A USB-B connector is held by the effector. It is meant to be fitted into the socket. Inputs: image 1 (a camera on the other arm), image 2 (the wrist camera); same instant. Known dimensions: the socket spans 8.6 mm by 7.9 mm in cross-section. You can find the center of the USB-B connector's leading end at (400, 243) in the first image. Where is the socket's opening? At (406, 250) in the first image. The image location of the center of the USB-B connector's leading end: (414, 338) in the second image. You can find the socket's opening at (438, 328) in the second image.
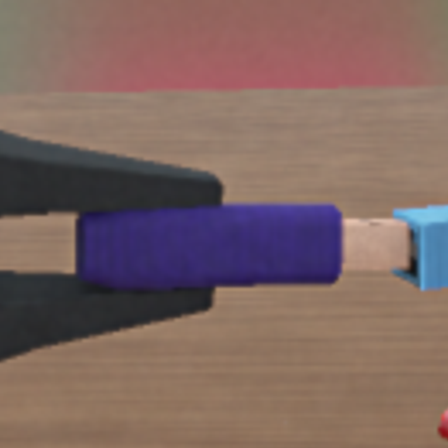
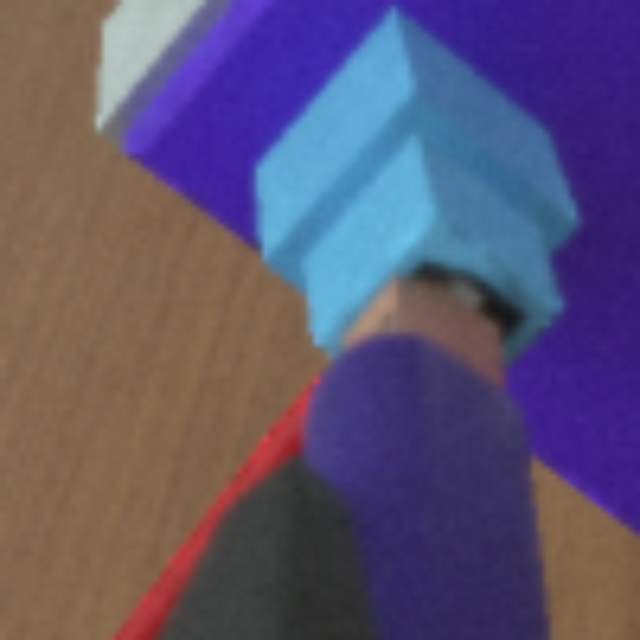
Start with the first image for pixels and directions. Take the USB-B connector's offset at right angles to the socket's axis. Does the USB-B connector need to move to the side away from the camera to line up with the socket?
No
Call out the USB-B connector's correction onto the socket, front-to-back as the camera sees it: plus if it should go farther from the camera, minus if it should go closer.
-1 mm
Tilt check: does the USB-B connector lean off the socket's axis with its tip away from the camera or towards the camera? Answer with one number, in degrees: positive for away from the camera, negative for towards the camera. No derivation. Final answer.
0
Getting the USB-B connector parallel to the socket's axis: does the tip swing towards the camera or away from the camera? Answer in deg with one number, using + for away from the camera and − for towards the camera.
0
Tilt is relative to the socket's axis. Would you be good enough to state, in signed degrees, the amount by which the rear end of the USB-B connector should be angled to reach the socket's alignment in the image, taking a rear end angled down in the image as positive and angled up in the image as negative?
+5°
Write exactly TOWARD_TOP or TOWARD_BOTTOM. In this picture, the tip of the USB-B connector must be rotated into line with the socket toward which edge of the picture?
TOWARD_TOP
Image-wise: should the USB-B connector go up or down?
Down
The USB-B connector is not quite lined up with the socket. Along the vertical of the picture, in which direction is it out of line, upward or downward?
Upward
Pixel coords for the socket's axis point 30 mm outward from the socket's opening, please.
(233, 267)
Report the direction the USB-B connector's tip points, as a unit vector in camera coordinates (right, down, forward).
[0.95, -0.03, 0.31]
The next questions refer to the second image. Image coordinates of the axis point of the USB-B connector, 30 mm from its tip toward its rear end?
(422, 577)
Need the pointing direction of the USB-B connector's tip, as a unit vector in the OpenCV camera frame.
[0.02, -0.53, 0.85]
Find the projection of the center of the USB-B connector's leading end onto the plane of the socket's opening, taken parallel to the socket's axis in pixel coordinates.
(413, 335)
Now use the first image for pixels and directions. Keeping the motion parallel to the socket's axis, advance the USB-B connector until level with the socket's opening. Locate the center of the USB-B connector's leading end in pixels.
(402, 243)
